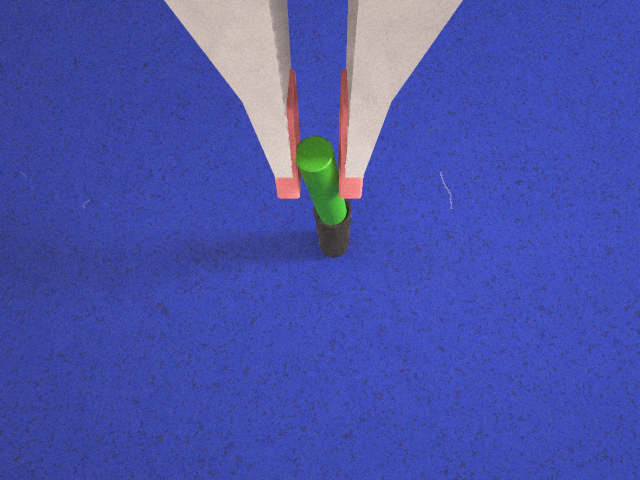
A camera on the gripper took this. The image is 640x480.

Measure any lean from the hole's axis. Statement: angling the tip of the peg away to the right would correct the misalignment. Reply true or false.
false
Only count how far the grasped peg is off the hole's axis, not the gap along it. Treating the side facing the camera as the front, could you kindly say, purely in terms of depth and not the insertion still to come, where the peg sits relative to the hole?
In front of it
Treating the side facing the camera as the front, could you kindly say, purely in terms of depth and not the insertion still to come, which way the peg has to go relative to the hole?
Toward the back
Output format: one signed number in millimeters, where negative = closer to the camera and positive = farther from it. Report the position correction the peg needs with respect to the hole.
4.1
